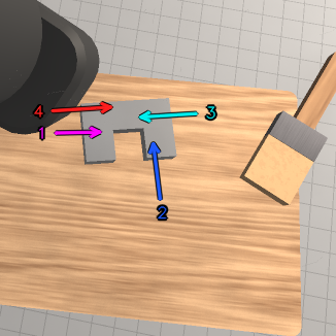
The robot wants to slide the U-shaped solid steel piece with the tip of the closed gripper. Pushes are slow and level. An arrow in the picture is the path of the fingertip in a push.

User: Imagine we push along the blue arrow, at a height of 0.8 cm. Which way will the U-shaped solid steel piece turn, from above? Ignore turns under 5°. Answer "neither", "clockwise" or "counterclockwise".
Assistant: counterclockwise
